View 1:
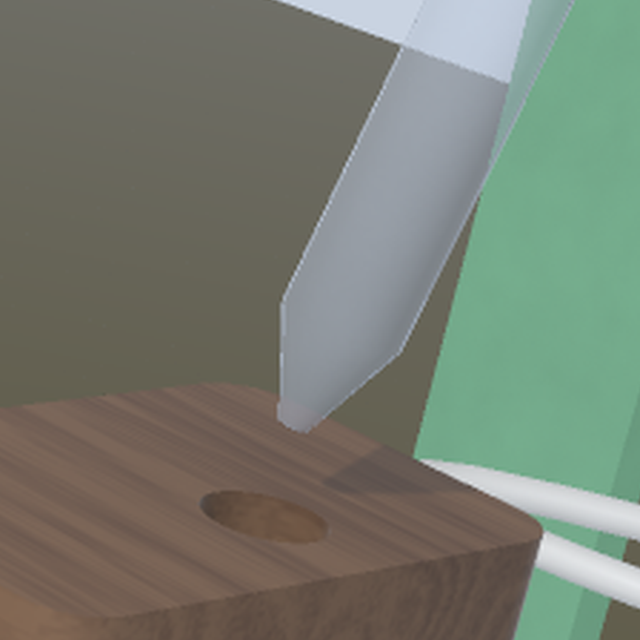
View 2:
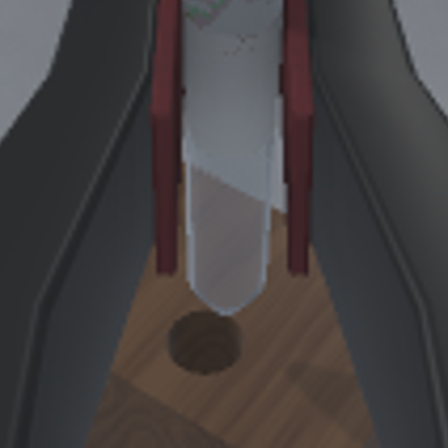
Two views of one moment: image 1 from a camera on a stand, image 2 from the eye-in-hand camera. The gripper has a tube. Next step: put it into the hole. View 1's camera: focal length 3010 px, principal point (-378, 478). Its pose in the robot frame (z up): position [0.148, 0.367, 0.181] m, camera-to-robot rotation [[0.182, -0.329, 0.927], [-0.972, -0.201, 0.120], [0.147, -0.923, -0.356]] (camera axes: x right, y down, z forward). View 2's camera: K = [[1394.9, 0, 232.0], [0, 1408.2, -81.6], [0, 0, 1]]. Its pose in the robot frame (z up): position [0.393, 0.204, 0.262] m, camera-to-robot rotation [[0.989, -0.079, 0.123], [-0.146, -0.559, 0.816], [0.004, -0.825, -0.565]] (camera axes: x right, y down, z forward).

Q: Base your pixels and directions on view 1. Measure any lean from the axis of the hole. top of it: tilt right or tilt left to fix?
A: left
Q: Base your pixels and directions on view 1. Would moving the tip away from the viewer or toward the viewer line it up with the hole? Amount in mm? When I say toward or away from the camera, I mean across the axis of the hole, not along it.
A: Toward, 3.2 mm
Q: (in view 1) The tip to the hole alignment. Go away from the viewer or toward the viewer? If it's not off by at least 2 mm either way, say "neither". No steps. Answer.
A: Toward
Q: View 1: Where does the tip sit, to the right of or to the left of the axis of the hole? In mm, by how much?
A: Right, 0.6 mm
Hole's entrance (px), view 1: (264, 516)
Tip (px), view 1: (293, 424)
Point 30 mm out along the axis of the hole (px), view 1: (341, 198)
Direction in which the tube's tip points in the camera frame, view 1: [-0.33, 0.86, 0.39]
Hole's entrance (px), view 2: (205, 341)
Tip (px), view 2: (226, 307)
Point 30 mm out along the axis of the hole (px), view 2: (203, 200)
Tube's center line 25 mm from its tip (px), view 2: (228, 215)
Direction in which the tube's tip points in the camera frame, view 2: [-0.01, 0.70, 0.72]
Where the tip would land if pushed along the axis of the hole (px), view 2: (226, 343)
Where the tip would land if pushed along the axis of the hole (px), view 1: (273, 506)
